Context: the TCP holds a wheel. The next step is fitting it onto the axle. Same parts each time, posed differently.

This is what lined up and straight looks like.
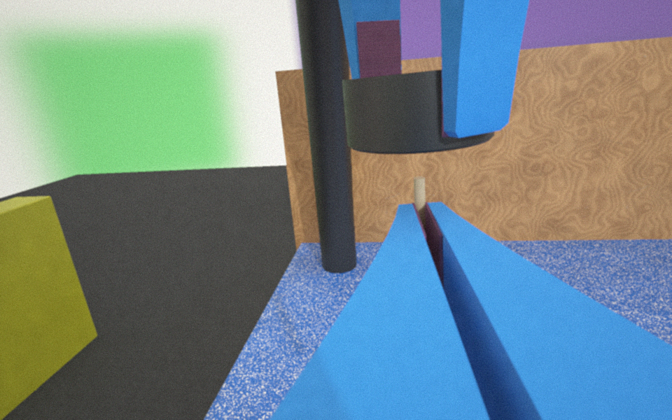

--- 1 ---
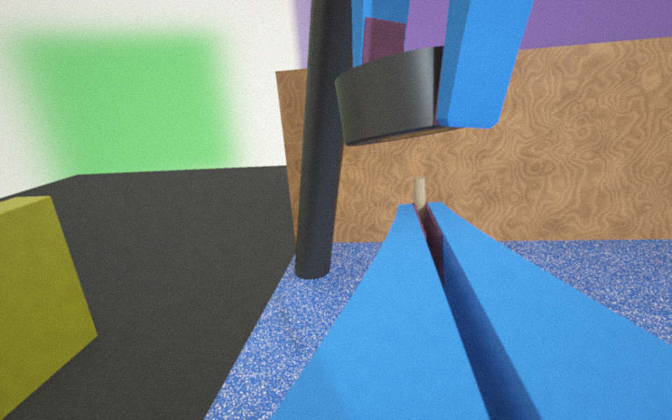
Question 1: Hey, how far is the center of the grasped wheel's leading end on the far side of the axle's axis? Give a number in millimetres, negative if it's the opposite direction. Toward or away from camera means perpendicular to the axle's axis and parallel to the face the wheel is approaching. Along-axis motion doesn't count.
+1.7
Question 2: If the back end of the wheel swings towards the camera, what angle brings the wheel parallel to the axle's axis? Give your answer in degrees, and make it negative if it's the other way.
+10.9
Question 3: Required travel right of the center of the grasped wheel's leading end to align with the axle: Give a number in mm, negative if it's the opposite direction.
+1.3

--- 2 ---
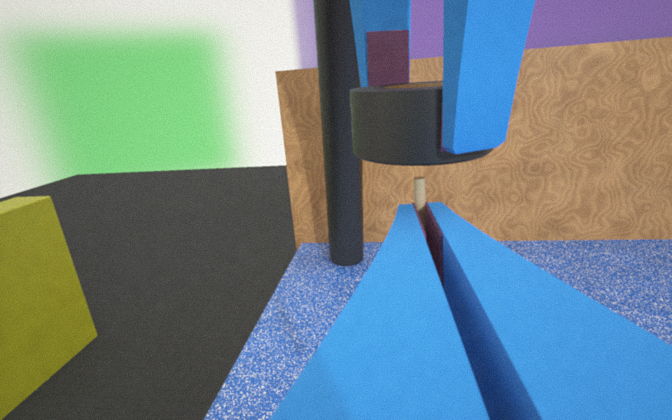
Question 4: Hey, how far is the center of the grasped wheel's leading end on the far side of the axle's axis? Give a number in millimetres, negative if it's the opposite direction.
+4.2
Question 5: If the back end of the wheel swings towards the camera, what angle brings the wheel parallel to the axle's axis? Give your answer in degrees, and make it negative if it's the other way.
-1.3
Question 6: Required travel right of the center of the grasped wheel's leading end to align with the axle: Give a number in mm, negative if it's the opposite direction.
-0.7

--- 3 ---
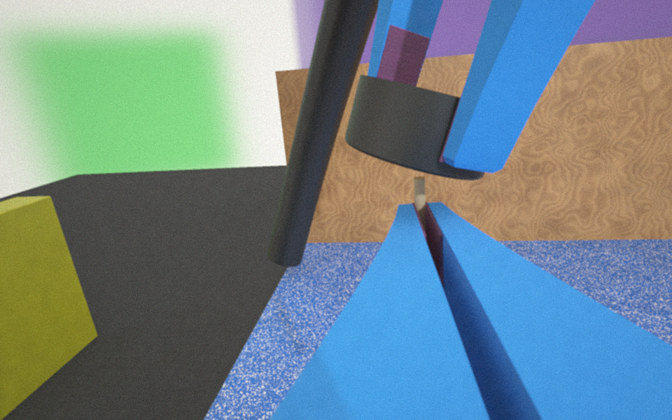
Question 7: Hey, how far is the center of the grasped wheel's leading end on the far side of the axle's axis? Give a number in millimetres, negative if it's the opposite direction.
-1.4
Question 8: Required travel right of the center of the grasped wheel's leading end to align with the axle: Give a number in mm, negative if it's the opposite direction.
+2.1

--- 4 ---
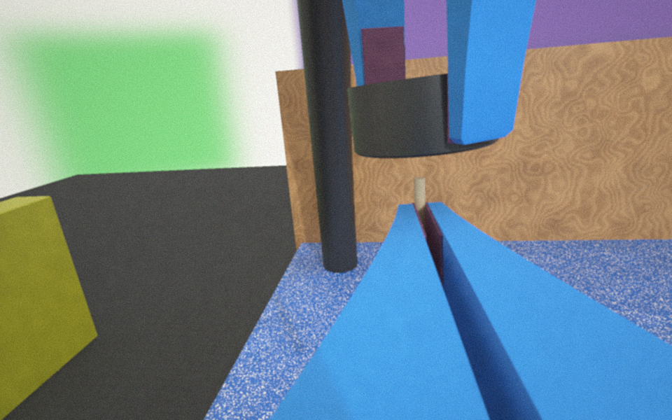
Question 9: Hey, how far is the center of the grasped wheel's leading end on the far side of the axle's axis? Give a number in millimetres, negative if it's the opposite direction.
+1.1
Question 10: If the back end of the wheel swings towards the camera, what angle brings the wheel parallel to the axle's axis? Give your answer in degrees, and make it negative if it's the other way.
+2.2
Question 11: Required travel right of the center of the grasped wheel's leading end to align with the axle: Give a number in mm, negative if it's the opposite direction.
-1.7

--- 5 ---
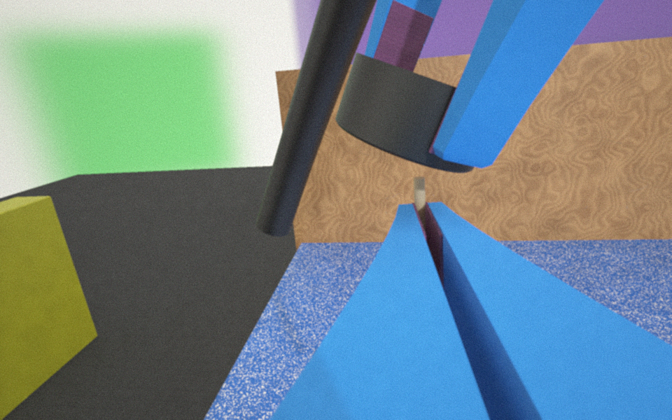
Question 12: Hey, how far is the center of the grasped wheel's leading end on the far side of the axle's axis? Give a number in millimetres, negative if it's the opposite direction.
-3.6
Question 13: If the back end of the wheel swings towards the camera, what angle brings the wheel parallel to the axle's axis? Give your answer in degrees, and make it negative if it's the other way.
-0.3
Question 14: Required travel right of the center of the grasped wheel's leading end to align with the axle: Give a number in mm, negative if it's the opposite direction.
+4.8

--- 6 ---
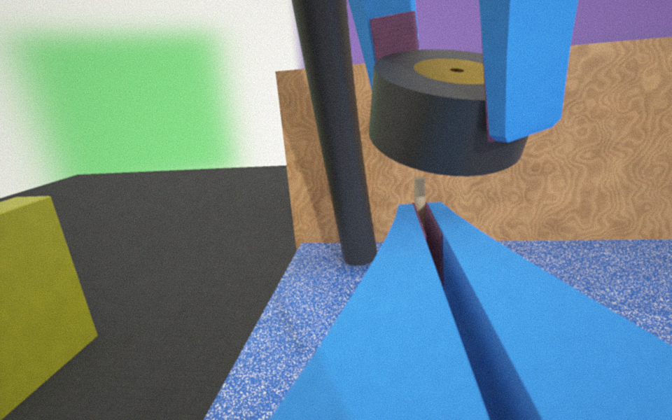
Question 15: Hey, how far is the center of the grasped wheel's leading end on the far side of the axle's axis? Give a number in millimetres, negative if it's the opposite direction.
-4.1
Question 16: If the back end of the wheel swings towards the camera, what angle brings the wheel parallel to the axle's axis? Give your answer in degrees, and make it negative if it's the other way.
-15.9
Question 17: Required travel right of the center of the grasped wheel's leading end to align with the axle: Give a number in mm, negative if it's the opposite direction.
-7.4

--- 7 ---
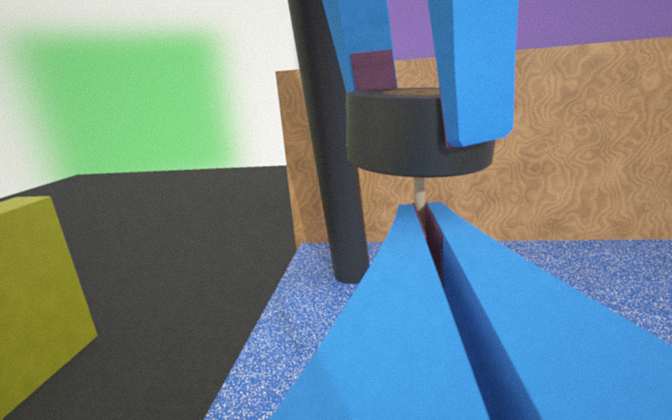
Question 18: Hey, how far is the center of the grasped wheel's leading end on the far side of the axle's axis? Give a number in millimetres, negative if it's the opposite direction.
-1.6
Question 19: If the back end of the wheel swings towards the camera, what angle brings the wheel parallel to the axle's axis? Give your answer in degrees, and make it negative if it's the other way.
-1.3
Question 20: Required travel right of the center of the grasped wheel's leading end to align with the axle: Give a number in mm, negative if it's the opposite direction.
+0.6
